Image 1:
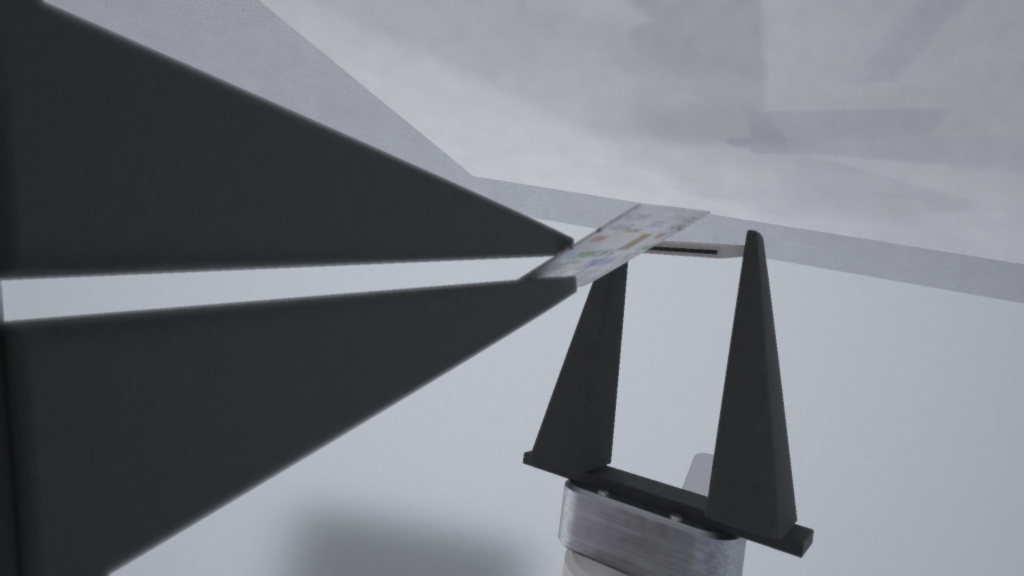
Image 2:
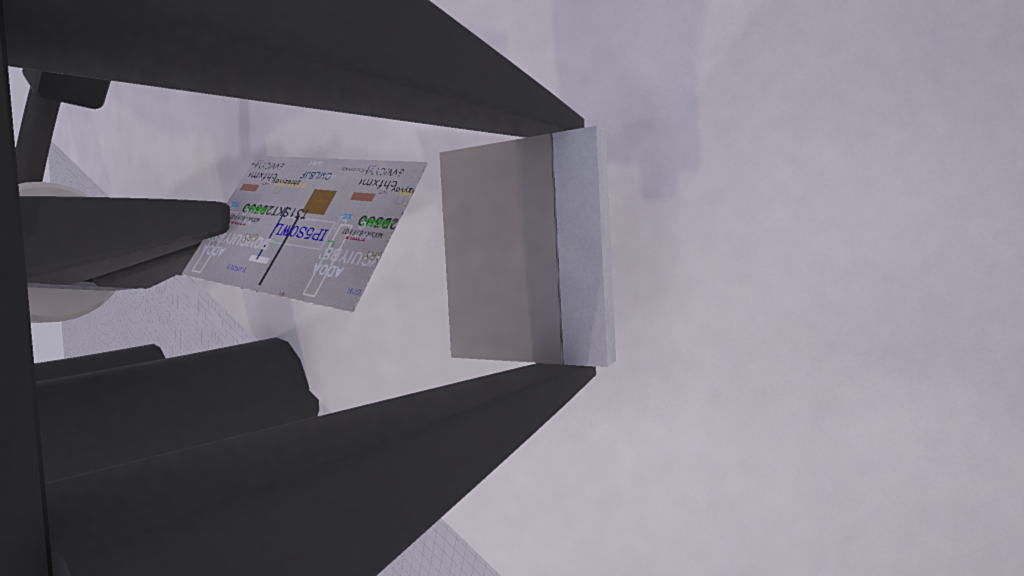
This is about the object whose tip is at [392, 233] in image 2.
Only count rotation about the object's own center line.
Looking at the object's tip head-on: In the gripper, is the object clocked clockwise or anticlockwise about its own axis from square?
clockwise
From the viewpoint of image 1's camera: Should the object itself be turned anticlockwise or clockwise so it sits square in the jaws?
clockwise
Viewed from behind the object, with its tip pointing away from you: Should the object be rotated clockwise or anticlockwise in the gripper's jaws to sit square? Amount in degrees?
26° clockwise
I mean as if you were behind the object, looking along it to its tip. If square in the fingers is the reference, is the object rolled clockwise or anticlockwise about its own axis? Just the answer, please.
anticlockwise
